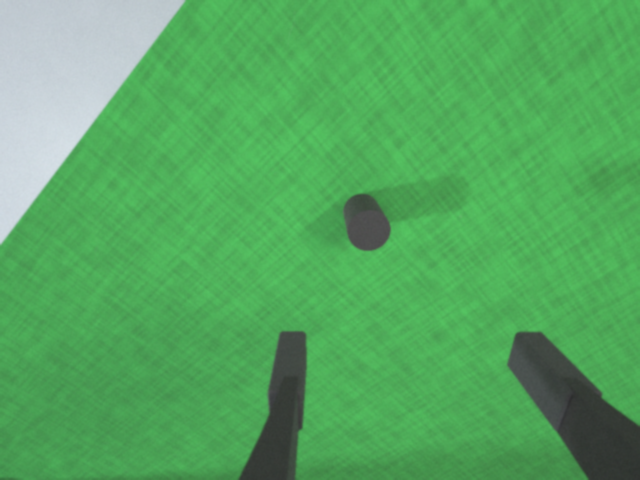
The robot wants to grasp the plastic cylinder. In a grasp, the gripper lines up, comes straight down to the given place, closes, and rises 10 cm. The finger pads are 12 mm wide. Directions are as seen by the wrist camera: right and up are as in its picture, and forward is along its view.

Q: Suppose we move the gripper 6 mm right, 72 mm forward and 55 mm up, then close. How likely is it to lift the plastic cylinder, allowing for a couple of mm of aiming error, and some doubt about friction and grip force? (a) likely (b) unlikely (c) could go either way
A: c

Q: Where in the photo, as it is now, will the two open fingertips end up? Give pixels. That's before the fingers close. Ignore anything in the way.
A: (323, 207) and (444, 207)

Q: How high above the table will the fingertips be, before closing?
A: 24 mm

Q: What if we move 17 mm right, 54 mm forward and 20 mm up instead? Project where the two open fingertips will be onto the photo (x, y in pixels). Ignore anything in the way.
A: (344, 273) and (480, 273)

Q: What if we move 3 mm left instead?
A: (296, 348) and (499, 348)

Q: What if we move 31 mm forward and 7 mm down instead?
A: (309, 340) and (467, 340)

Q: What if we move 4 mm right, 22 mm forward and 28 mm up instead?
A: (319, 260) and (488, 260)
